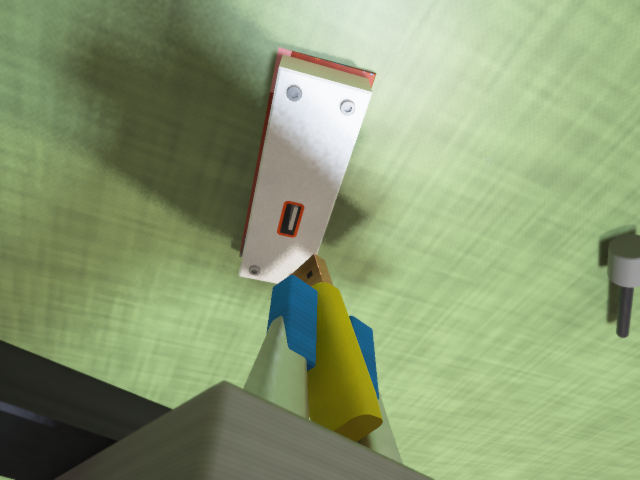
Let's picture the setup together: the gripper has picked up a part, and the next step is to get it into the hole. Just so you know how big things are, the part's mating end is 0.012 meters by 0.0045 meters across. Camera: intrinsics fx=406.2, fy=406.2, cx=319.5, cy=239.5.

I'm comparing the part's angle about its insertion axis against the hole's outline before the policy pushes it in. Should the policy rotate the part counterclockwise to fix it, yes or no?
Yes.
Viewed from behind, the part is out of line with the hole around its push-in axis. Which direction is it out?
Clockwise
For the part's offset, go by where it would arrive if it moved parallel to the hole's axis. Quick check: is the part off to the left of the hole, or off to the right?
It's off to the right.
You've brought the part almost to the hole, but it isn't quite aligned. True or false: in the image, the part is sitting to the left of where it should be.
False
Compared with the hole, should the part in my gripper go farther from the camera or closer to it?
It should go farther from the camera.
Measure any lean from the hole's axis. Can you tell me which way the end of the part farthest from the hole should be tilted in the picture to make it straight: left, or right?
Left
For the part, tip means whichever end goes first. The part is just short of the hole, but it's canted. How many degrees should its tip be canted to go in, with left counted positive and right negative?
-13.0°
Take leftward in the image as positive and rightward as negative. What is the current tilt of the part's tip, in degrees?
13.0°
